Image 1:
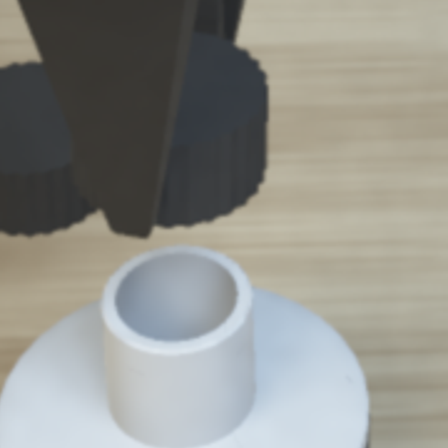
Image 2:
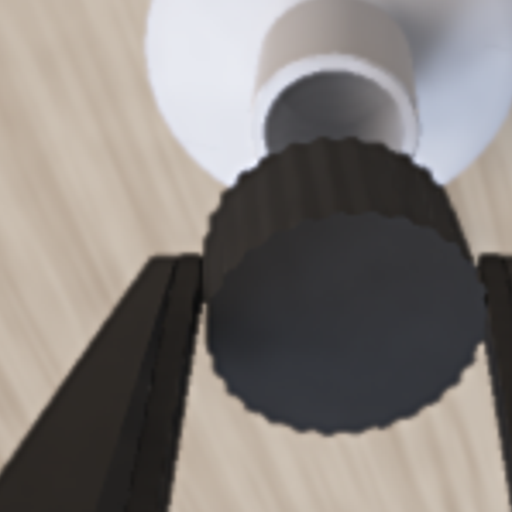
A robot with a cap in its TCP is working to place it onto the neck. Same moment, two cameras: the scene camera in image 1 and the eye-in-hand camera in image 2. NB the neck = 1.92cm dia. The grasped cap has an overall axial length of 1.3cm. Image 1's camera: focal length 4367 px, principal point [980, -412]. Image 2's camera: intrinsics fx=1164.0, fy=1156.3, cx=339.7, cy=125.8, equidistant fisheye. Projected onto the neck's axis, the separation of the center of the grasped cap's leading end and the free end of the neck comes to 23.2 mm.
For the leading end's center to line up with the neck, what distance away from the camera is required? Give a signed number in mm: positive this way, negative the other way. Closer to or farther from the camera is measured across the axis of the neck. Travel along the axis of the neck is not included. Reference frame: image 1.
0.1

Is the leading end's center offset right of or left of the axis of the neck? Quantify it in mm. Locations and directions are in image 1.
0.0 mm

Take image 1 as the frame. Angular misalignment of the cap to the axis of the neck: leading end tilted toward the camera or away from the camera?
toward

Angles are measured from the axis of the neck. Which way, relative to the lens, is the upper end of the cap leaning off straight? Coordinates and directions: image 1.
Away from the lens
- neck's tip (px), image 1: [176, 297]
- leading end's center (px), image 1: [169, 168]
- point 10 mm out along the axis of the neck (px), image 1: [173, 242]
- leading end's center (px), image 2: [331, 249]
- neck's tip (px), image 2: [334, 133]
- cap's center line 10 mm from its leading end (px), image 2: [344, 313]
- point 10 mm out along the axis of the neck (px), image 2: [333, 178]
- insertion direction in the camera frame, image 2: [0.00, -0.46, 0.89]
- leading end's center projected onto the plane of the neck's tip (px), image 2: [333, 134]
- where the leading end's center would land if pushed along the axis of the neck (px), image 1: [176, 297]
